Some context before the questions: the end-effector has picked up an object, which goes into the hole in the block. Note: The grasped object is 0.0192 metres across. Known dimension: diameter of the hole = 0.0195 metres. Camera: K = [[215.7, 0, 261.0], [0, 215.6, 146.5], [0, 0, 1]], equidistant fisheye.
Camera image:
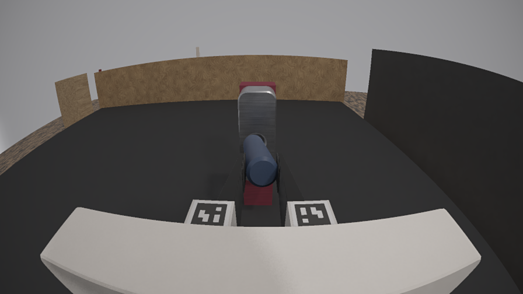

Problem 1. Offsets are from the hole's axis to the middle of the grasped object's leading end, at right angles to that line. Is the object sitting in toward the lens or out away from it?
in
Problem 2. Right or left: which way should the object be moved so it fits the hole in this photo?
right
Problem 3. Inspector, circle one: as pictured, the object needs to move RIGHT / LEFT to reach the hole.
Right
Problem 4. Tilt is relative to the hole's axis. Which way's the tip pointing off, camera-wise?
Away from the camera.
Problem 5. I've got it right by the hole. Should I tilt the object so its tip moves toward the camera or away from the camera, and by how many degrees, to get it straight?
Tip toward the camera, 15.0°
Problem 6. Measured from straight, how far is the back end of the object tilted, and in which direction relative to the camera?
15.0°, toward the camera
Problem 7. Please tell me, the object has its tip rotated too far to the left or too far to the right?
Too far to the left.
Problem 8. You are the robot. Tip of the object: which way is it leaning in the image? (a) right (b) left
b
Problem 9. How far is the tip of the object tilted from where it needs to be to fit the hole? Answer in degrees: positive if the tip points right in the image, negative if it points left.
-4.8°
